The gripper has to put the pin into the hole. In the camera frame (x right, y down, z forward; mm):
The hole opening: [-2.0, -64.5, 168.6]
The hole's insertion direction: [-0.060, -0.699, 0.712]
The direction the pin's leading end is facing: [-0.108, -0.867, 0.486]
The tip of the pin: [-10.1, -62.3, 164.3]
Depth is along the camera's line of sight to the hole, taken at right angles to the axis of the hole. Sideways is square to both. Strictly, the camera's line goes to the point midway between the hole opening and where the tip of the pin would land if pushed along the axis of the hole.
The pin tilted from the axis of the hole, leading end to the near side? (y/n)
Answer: yes
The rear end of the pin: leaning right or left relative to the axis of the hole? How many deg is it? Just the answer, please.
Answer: right, 2°
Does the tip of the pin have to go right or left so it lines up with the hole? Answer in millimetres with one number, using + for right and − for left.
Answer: 8.3
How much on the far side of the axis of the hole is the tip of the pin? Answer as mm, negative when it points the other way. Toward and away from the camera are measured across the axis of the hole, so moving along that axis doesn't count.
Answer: -1.9
